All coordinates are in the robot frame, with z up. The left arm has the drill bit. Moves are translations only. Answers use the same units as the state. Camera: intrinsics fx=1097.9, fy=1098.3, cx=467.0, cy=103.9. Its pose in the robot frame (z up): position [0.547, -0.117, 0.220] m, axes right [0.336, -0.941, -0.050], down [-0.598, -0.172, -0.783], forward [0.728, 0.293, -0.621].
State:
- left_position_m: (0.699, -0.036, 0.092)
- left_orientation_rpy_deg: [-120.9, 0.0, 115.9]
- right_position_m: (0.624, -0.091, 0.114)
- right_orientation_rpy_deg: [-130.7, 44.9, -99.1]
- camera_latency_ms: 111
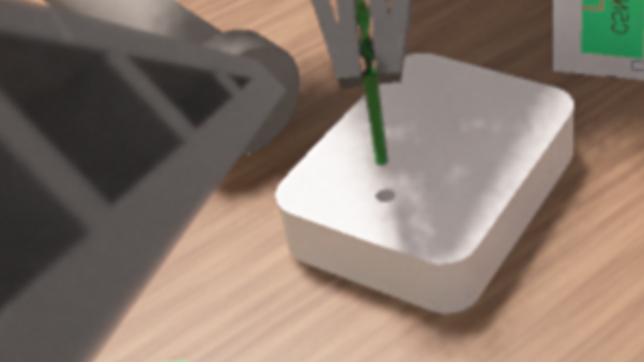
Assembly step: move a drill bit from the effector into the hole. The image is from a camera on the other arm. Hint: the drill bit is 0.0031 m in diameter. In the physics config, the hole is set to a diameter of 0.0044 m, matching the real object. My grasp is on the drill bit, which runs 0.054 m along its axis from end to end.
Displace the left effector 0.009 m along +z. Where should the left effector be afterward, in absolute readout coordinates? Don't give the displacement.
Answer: (0.699, -0.036, 0.101)

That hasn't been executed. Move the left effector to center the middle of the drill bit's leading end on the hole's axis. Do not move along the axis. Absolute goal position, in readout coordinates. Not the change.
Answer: (0.699, -0.036, 0.092)
